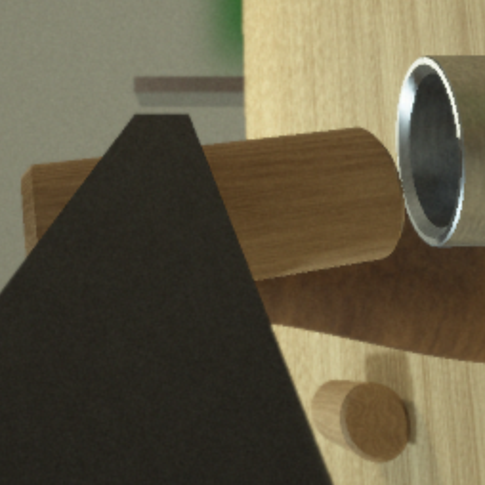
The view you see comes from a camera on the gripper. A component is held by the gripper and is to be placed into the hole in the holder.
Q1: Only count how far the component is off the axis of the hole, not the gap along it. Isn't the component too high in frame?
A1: No
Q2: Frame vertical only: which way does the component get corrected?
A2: Toward the top
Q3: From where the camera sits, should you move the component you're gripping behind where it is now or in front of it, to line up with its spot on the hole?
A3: In front
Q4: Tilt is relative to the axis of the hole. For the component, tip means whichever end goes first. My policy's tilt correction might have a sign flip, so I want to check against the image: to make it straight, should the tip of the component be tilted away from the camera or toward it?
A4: The tip should be tilted toward the camera.
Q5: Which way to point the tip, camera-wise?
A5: Toward the camera.
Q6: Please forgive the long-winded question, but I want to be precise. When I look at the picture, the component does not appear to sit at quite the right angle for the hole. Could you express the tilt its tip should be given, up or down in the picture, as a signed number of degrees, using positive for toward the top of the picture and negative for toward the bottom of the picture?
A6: -7°
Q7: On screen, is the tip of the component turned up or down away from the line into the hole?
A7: up
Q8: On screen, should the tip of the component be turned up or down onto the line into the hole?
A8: down
